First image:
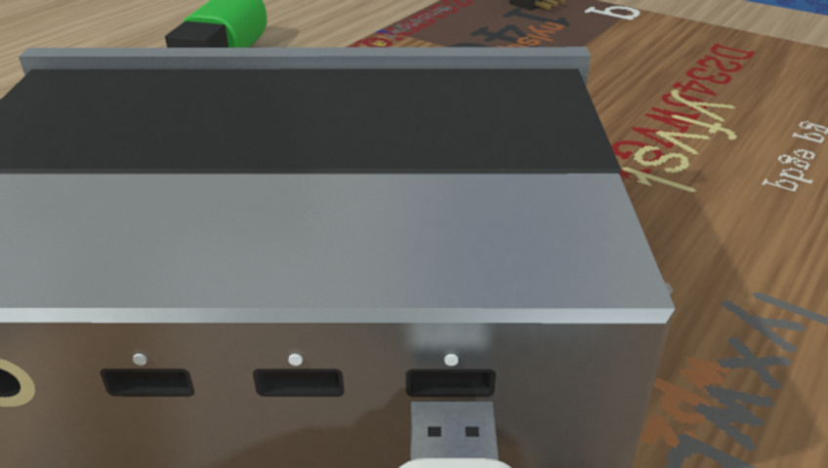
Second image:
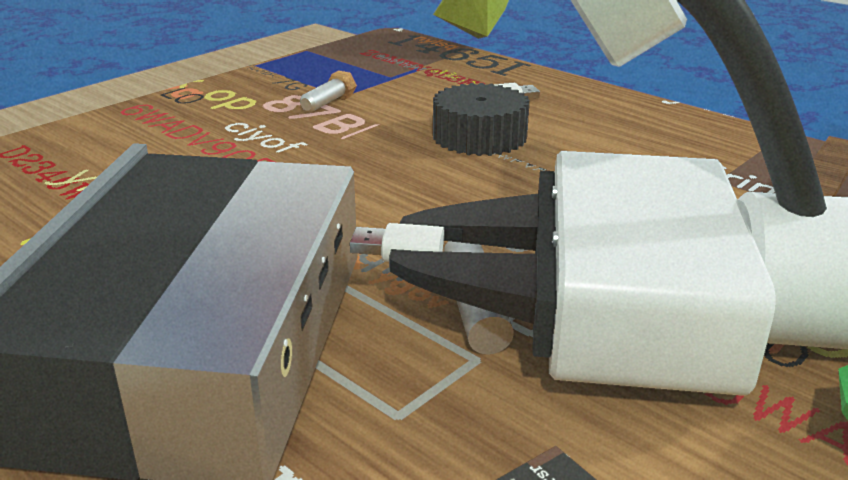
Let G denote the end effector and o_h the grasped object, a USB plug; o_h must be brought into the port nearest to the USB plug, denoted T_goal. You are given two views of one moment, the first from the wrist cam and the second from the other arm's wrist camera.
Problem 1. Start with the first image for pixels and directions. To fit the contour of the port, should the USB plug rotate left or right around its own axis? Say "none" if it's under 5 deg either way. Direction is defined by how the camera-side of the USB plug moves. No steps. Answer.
none
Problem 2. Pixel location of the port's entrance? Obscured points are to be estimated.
(450, 383)
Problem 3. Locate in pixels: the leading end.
(451, 410)
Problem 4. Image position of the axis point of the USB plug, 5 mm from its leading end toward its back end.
(452, 437)
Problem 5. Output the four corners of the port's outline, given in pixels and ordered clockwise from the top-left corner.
(410, 371), (491, 372), (489, 394), (410, 393)
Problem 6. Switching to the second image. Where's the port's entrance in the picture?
(338, 239)
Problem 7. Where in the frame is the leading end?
(353, 239)
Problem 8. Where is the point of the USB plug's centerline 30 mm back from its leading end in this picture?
(434, 245)
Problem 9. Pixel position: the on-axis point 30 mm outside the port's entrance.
(419, 244)
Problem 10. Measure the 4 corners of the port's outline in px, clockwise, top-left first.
(341, 224), (342, 236), (335, 253), (334, 241)
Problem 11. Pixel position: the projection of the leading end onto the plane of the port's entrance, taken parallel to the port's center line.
(338, 238)
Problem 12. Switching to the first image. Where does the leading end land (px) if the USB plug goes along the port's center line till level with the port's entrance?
(450, 382)
